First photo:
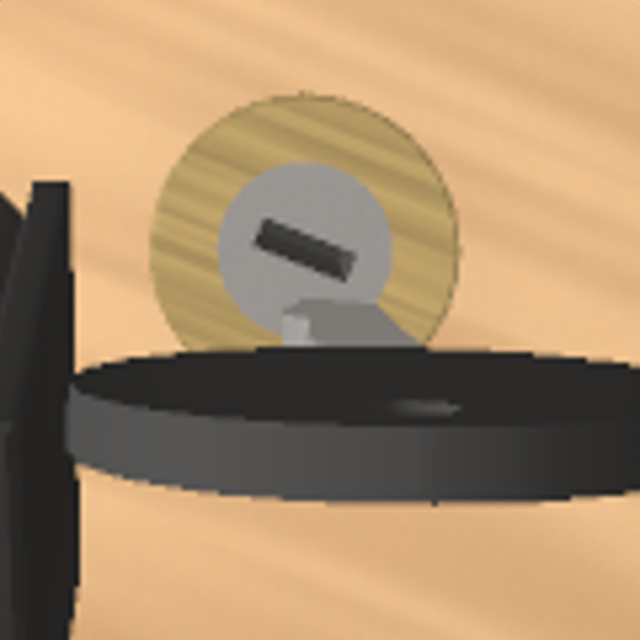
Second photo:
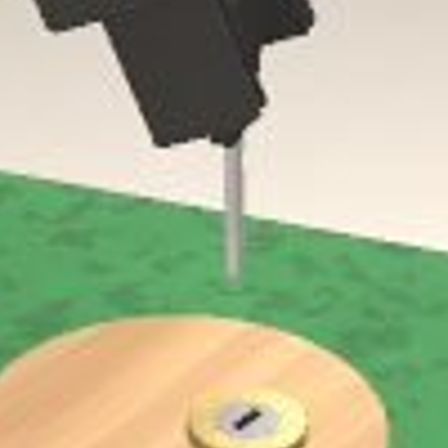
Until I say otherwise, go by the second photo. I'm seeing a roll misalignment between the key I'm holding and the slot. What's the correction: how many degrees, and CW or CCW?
21° CW
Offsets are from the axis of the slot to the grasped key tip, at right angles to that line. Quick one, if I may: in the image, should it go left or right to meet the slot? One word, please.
right
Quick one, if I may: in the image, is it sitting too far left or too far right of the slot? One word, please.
left
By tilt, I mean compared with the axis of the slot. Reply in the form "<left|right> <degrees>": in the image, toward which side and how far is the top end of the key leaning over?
left 2
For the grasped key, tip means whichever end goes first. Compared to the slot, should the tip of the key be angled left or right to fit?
Left.
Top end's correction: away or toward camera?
away
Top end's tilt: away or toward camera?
toward
